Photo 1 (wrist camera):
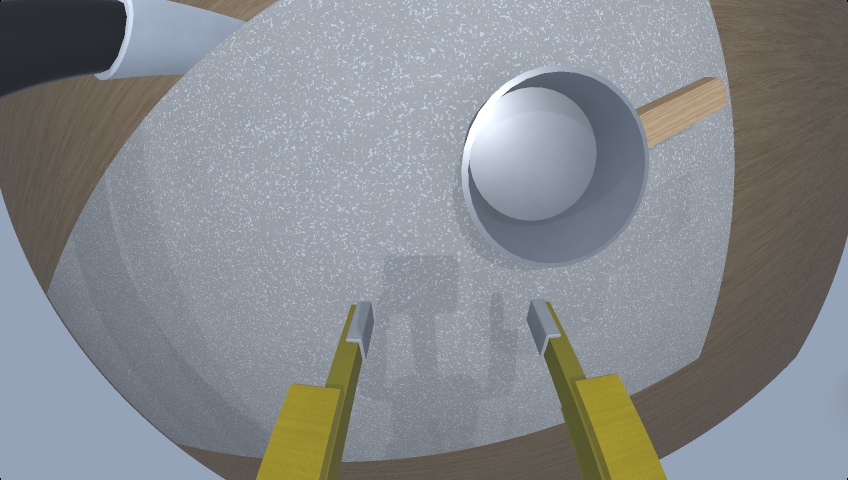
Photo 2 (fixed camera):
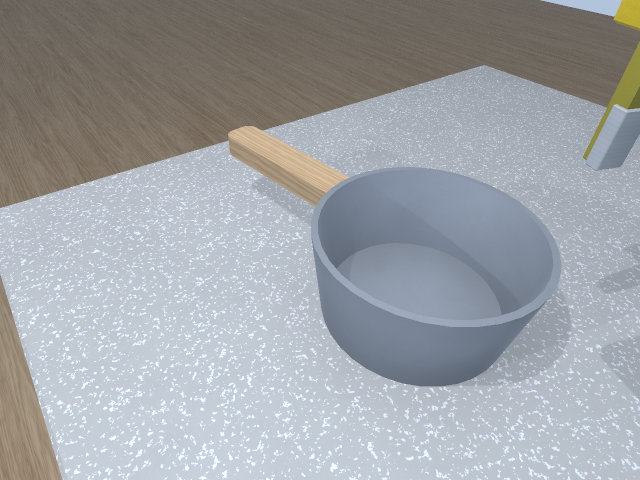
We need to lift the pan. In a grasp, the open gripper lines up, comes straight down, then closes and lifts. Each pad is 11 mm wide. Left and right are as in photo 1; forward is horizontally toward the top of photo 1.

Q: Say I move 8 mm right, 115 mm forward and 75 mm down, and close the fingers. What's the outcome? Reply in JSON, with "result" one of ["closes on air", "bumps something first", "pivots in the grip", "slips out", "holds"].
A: {"result": "bumps something first"}

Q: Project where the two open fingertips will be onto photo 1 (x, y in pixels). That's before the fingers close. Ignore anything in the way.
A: (398, 64) and (523, 68)

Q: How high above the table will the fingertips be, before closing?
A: 24 mm
